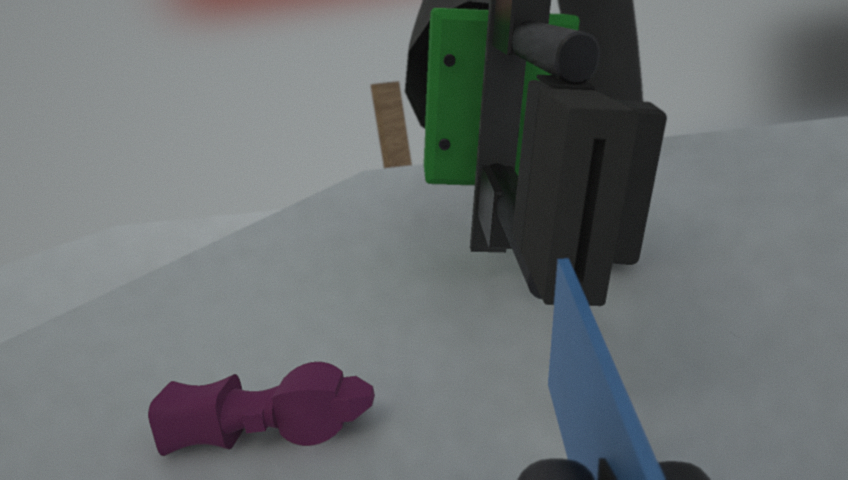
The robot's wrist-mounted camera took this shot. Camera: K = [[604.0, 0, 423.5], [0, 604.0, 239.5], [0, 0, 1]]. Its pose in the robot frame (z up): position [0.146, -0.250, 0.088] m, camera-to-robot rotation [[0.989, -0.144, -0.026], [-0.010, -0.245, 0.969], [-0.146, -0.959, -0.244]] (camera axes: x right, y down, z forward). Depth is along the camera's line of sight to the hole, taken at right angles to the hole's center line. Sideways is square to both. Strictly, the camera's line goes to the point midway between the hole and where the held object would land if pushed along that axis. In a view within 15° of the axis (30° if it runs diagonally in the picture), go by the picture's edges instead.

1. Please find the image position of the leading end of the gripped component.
(557, 324)

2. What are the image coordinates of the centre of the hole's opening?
(588, 213)

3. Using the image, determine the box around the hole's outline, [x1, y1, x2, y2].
[572, 138, 606, 282]

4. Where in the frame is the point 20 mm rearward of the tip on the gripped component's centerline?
(578, 387)

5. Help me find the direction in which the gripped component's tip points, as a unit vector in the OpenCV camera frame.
[0.01, -0.44, 0.90]

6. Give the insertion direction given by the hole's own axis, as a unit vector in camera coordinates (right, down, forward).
[-0.03, -0.38, 0.93]

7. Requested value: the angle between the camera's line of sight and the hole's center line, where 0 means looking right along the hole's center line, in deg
25.9°

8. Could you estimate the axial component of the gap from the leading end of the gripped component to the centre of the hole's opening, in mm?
8.1 mm

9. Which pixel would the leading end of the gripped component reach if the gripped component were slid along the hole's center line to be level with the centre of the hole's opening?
(548, 305)

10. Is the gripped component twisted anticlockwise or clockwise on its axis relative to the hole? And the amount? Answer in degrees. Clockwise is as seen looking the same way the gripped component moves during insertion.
anticlockwise, 4.2°

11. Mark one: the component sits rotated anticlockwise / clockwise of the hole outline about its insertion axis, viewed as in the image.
anticlockwise

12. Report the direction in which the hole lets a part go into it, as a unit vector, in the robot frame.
[0.00, 0.99, 0.14]

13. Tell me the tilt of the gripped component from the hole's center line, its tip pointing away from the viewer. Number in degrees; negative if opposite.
-2.2

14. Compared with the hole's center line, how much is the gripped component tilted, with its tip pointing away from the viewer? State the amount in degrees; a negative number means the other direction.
-2.2

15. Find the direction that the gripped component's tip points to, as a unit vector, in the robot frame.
[0.05, 0.98, 0.20]

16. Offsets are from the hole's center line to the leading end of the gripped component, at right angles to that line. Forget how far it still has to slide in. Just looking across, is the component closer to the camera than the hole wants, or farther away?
farther away

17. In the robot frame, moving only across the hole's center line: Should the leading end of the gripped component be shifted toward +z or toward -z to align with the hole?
+z

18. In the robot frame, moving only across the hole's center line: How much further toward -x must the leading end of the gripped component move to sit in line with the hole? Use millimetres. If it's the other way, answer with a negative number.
-9.6

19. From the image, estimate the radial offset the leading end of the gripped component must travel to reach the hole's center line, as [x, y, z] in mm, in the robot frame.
[9.6, -2.9, 20.3]

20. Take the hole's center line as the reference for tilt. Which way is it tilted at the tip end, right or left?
right

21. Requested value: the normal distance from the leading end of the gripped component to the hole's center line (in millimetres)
22.6 mm
